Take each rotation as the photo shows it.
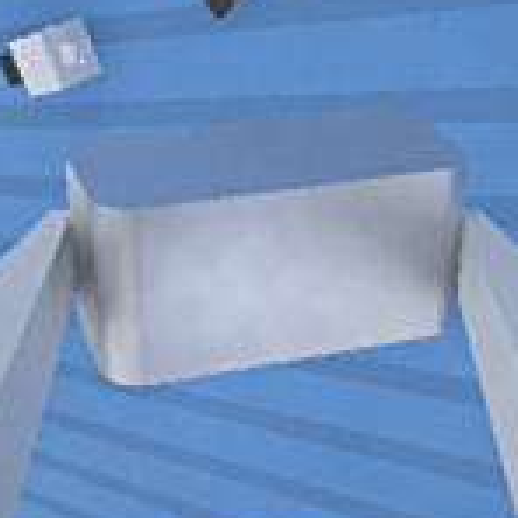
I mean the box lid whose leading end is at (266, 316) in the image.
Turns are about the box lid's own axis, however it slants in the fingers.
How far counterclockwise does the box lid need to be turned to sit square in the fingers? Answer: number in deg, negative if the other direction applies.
-18.8
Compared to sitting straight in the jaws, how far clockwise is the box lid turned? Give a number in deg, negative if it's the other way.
-18.8
